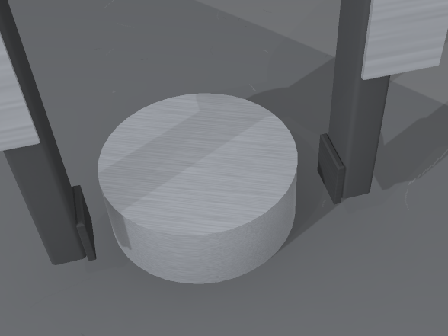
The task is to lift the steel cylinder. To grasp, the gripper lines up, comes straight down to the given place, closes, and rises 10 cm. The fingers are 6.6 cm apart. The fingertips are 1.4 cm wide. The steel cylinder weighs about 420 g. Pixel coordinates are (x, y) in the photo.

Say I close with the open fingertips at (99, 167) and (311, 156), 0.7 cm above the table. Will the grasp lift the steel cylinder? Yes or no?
Yes
